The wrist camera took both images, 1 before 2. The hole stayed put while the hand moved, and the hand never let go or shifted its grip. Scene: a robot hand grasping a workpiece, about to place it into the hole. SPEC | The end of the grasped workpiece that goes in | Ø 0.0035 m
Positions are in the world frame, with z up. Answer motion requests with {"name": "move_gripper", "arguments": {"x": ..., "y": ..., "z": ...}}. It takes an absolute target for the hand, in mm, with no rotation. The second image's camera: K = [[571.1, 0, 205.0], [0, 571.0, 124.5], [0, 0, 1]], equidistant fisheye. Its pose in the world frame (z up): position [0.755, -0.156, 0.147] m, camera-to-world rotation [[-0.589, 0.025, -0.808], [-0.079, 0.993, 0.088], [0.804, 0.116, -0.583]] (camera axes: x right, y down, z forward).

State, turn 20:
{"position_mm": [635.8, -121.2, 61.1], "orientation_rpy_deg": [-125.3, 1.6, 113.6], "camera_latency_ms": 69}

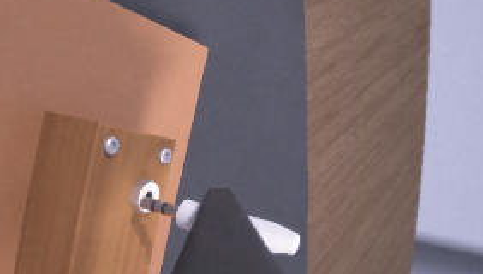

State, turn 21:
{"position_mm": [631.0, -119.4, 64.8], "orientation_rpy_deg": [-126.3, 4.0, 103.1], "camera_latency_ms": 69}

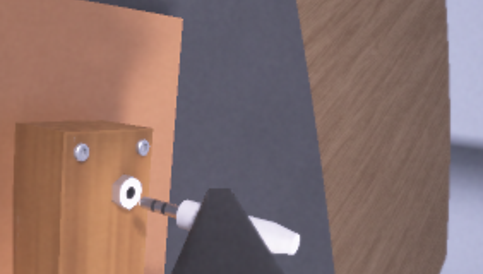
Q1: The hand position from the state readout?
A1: [631.0, -119.4, 64.8]
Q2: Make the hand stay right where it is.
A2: {"name": "move_gripper", "arguments": {"x": 631.0, "y": -119.4, "z": 64.8}}
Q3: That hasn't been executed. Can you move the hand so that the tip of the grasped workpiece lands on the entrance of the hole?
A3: {"name": "move_gripper", "arguments": {"x": 628.3, "y": -120.2, "z": 57.6}}
